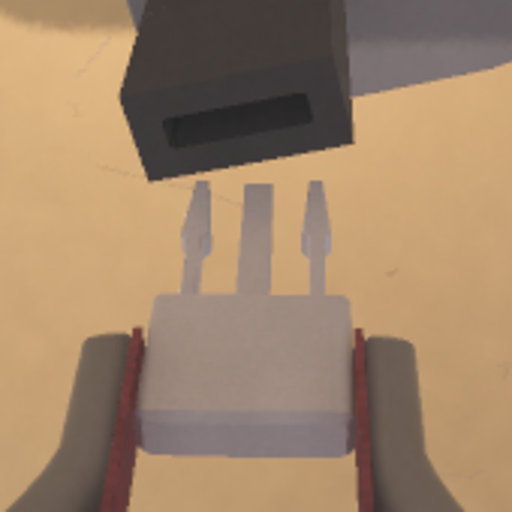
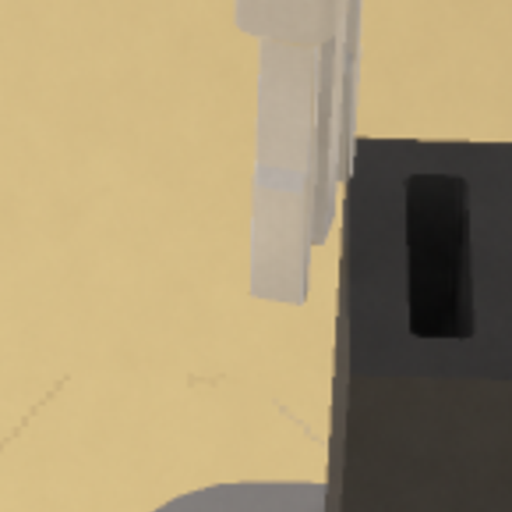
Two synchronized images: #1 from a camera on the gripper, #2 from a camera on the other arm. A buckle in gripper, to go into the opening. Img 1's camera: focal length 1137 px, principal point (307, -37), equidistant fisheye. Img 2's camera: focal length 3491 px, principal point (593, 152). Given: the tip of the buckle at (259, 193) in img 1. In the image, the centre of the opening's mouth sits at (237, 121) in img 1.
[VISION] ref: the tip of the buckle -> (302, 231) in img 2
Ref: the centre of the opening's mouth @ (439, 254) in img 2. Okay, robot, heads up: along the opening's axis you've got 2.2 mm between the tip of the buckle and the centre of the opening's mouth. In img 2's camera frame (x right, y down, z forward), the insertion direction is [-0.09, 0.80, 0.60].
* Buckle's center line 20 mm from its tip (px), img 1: (253, 285)
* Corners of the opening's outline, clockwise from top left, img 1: (160, 119), (305, 91), (314, 122), (170, 149)
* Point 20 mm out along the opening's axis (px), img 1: (228, 207)
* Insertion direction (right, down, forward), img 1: [0.00, -0.40, 0.92]
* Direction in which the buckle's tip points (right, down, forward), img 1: [0.00, -0.40, 0.92]
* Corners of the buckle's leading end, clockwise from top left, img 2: (301, 160), (353, 169), (303, 305), (248, 296)
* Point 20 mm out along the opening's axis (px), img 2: (456, 43)
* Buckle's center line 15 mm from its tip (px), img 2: (310, 72)
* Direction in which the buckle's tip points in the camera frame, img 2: [-0.09, 0.80, 0.60]
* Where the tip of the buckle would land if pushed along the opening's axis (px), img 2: (301, 253)
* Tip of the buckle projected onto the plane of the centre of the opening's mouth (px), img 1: (260, 184)
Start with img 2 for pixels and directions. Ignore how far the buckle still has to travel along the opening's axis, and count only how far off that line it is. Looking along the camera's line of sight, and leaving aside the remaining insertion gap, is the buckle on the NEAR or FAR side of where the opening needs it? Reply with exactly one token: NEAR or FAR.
NEAR
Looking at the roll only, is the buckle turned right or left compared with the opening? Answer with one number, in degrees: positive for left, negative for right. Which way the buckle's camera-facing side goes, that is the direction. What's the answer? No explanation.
13
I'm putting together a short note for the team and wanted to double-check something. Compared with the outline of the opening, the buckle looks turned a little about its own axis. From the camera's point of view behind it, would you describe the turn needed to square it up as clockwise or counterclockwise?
Counterclockwise
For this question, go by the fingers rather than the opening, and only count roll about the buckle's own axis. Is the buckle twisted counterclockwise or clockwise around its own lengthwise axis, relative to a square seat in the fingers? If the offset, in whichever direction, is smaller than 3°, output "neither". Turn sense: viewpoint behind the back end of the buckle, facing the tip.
neither
